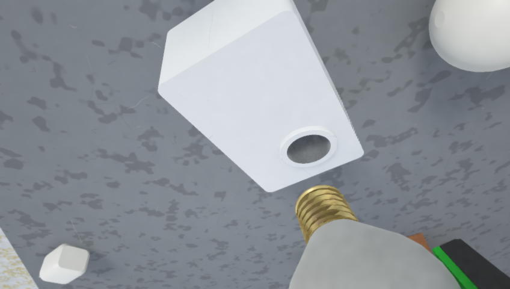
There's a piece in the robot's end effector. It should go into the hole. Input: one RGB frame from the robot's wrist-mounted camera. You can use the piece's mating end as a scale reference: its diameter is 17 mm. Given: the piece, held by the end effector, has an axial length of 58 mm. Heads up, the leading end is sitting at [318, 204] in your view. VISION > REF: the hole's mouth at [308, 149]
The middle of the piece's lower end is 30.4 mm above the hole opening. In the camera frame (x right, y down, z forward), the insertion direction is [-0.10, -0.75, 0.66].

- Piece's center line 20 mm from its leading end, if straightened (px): [335, 264]
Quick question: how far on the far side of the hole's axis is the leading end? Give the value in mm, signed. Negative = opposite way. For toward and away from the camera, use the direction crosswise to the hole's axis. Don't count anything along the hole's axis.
-9.0
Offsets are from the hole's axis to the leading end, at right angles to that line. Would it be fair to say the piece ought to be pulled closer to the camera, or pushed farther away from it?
pushed
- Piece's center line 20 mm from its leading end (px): [340, 250]
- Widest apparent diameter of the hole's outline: 45 px
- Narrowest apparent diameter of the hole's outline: 27 px
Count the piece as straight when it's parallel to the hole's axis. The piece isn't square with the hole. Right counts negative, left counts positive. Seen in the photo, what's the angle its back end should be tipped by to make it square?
8°
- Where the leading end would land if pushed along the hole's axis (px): [300, 137]
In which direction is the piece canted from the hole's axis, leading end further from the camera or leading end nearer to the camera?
Further
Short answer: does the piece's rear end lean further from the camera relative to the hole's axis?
No
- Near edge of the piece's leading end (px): [312, 187]
